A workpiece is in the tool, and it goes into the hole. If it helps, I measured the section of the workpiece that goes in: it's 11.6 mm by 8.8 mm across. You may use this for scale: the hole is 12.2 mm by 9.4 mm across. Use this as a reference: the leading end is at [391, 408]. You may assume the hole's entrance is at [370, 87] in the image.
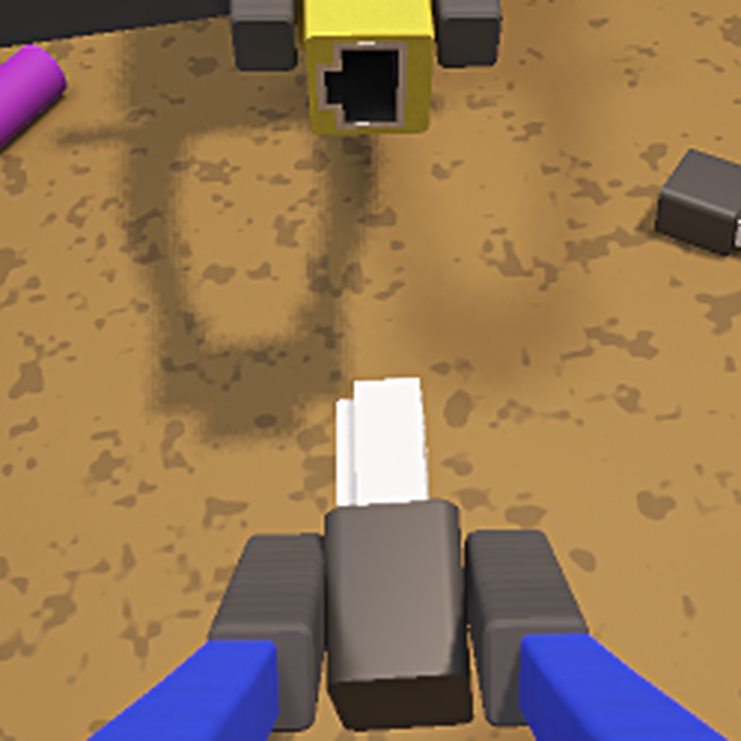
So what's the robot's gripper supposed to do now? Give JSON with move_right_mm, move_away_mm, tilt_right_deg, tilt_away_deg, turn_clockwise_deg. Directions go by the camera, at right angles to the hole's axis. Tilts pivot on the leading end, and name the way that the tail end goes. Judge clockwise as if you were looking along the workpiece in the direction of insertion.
{"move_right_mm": 0.0, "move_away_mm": 0.1, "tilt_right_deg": 1, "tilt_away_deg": 0, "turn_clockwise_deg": 6}
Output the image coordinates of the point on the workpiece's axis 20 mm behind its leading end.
[398, 582]
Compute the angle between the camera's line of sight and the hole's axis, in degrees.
42 degrees
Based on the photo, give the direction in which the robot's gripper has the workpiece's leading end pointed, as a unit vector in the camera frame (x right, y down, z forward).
[-0.05, -0.87, 0.50]
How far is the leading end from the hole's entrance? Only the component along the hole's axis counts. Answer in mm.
49 mm
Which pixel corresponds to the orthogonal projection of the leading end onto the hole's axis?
[391, 408]
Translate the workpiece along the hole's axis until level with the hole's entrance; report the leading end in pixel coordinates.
[370, 86]
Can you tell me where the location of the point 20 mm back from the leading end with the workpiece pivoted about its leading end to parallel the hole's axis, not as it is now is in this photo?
[402, 581]
